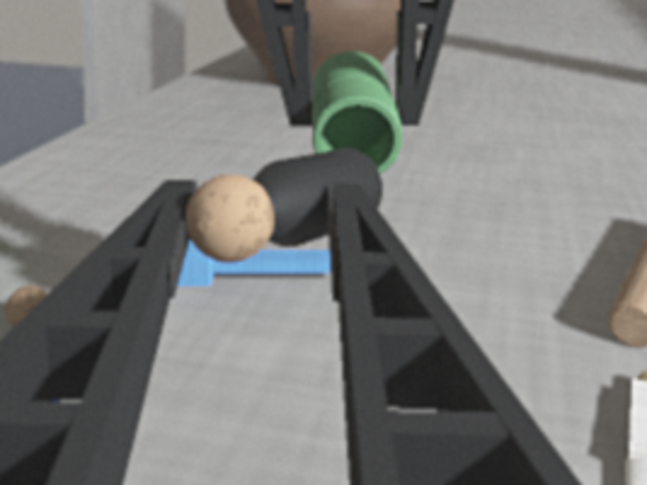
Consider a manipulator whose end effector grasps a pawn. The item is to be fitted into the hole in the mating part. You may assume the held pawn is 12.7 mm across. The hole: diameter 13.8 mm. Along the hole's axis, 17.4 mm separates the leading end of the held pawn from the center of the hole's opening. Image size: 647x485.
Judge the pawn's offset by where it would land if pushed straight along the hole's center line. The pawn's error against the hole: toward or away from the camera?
Away

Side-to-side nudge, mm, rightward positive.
2 mm

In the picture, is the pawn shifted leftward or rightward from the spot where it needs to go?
It's shifted leftward.

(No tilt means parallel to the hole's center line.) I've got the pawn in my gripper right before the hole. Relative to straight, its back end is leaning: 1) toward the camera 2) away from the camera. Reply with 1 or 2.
1

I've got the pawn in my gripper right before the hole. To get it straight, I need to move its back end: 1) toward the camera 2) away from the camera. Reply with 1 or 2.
2
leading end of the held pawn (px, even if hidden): [349, 186]
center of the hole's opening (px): [357, 139]
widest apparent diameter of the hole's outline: 75 px
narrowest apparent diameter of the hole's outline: 69 px
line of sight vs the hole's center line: 22°
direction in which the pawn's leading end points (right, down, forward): [0.52, -0.02, 0.85]
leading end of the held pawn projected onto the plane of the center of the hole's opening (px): [345, 146]
